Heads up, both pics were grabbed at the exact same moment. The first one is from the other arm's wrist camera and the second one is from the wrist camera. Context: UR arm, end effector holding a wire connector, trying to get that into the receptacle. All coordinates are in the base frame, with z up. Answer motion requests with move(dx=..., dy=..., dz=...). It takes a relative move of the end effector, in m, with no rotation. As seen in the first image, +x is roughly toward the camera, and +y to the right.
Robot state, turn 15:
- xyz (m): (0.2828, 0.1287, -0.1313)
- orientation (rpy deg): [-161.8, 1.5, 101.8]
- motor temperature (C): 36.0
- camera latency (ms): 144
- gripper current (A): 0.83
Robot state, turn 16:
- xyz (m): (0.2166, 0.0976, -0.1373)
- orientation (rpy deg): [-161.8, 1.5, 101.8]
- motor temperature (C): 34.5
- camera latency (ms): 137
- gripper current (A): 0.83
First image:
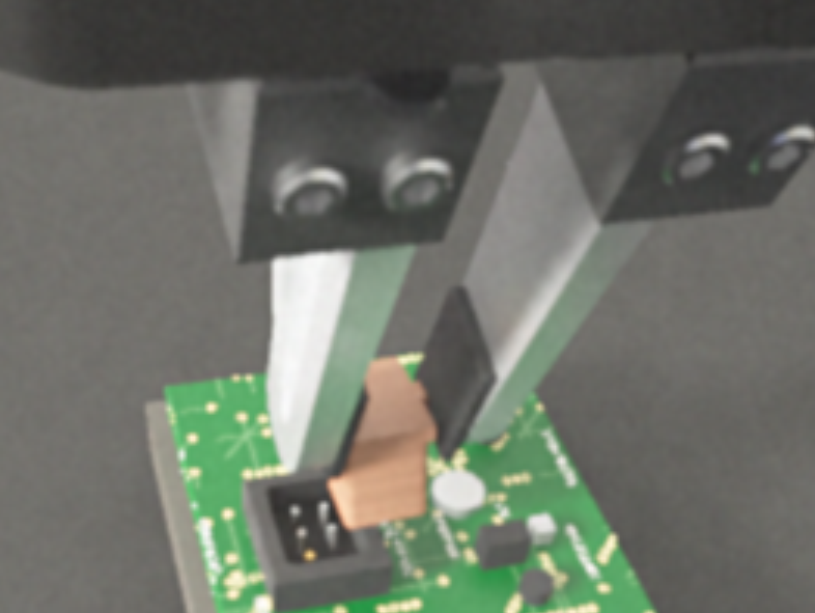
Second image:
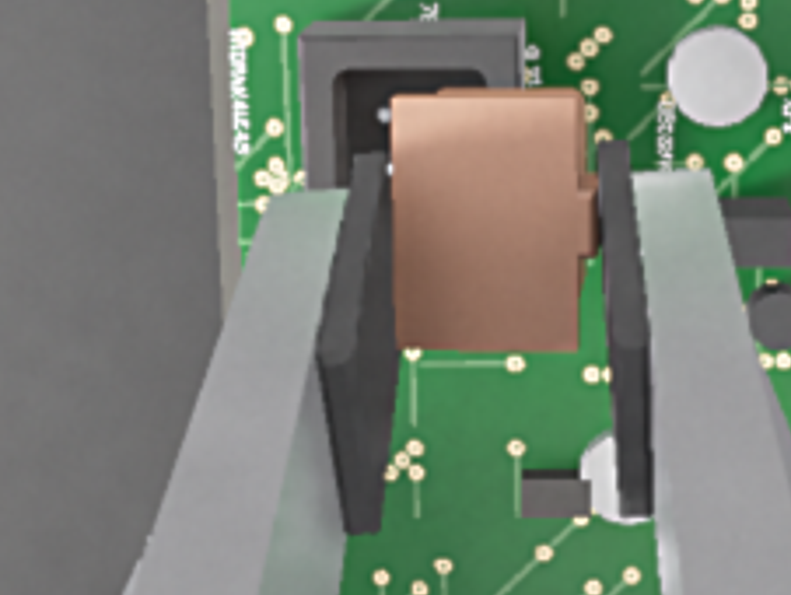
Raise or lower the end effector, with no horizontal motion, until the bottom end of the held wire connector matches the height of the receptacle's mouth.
move(dx=0.0000, dy=0.0000, dz=-0.0046)

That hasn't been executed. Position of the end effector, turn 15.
(0.2828, 0.1287, -0.1313)
